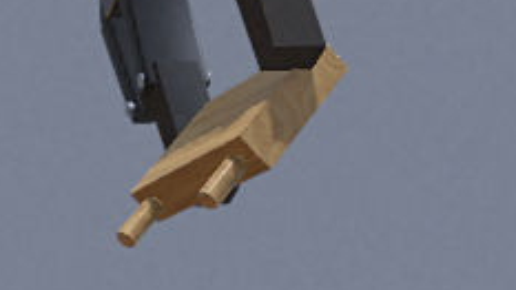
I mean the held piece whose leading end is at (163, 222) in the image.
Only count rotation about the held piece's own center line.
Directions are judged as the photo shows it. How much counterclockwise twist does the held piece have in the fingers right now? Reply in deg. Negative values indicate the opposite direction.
-19
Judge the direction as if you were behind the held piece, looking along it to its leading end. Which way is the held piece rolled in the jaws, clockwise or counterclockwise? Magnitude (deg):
19° counterclockwise
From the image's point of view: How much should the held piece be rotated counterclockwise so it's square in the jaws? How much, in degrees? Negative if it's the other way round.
19
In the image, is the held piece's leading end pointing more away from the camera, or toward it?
Toward
